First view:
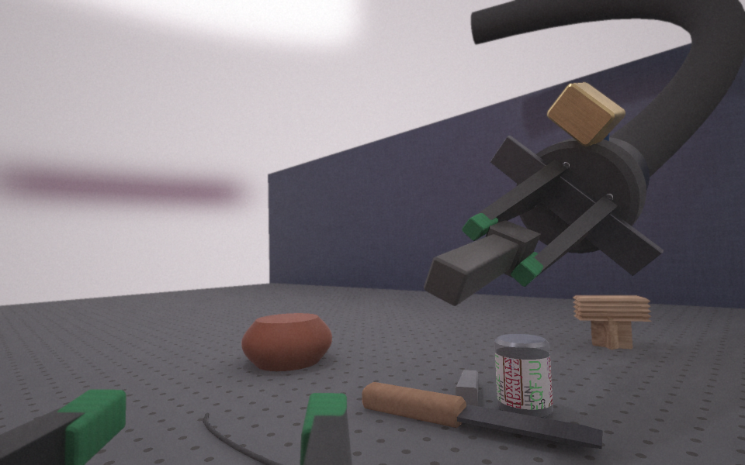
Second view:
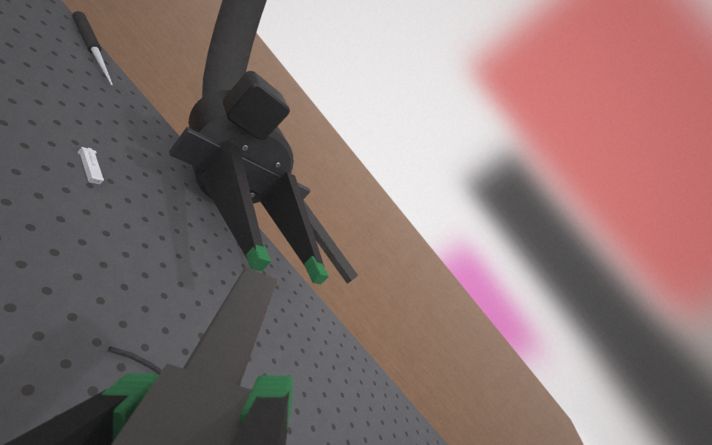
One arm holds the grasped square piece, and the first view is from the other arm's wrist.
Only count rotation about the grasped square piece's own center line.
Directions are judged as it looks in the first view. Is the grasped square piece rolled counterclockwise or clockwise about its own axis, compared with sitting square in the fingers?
Counterclockwise

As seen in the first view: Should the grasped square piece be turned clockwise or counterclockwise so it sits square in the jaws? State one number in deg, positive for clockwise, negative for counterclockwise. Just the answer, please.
20

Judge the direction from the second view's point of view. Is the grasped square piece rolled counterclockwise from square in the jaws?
No

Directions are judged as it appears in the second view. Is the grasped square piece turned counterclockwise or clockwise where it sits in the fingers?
Clockwise
